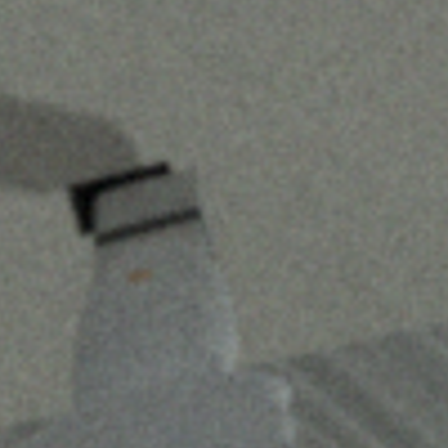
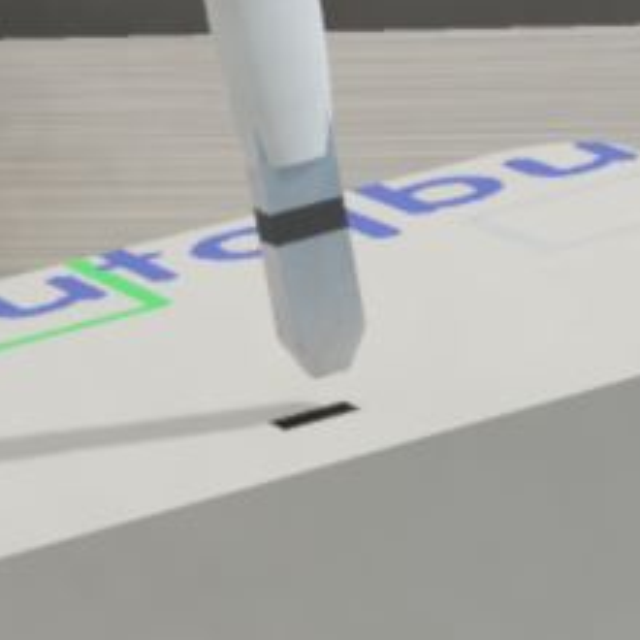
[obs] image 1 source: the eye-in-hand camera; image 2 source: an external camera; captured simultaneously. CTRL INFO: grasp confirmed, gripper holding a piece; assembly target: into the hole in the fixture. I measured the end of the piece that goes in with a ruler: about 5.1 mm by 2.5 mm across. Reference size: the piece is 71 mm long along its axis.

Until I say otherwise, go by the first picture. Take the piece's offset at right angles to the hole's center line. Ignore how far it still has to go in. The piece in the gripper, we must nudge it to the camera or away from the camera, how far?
Away from the camera, 1.1 mm.

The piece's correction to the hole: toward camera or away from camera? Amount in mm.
Away from camera, 1.1 mm.

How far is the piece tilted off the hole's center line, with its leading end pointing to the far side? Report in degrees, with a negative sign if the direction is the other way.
-0.8

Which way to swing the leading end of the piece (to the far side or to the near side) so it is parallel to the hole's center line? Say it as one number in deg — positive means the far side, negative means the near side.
0.8
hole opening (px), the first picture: [124, 199]
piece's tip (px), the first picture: [154, 190]
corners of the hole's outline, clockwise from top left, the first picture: [66, 186], [168, 160], [182, 212], [80, 237]
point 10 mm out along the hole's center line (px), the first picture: [122, 254]
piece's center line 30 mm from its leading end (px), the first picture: [153, 390]
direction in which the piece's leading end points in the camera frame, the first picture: [0.01, -0.35, 0.94]
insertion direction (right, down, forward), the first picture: [0.01, -0.33, 0.94]
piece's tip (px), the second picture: [328, 372]
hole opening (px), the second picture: [314, 415]
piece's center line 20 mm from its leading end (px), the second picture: [275, 71]
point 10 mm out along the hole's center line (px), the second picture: [287, 266]
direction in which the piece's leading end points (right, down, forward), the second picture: [0.12, 0.92, 0.36]
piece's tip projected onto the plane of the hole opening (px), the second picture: [335, 406]
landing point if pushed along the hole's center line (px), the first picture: [154, 178]
